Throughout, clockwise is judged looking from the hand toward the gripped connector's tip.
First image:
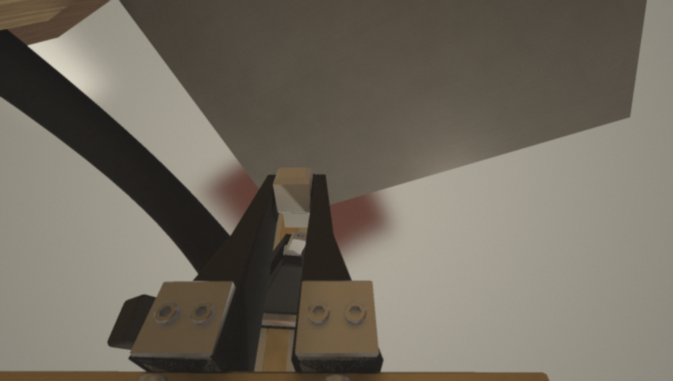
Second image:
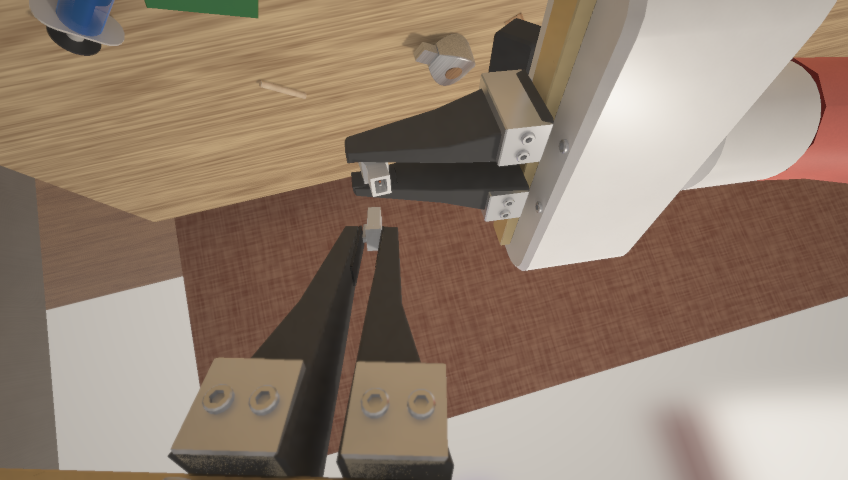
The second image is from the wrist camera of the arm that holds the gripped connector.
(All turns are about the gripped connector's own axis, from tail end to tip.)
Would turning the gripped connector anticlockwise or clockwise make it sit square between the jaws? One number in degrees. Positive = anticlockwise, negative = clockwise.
-1.0
